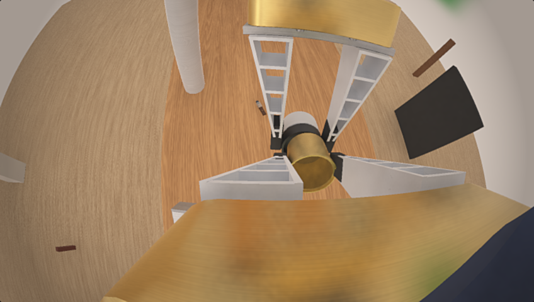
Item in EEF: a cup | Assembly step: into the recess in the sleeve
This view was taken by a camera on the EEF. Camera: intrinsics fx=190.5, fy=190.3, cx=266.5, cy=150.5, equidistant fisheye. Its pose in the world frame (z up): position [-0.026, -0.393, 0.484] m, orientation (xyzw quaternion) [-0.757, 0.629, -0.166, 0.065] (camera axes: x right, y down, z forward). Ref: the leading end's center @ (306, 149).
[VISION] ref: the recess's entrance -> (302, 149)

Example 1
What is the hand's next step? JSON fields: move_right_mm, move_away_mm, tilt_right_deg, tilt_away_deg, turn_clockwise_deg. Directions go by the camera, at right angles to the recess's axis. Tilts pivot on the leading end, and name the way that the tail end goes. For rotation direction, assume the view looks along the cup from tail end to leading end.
{"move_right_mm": -3.0, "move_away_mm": 7.5, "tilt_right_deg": 0, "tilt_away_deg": 1, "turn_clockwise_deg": 0}
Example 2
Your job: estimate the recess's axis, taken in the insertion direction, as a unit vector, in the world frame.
[0.84, 0.00, -0.54]
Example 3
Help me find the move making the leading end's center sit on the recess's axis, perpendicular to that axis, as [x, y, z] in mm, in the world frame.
[-4.3, -0.9, -6.7]
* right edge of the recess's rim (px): (321, 145)
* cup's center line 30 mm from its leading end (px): (311, 173)
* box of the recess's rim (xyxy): [283, 133, 321, 164]
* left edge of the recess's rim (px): (283, 153)
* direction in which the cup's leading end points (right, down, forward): [0.04, -0.60, 0.80]
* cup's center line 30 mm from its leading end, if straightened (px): (310, 174)
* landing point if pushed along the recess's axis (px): (304, 142)
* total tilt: 1°
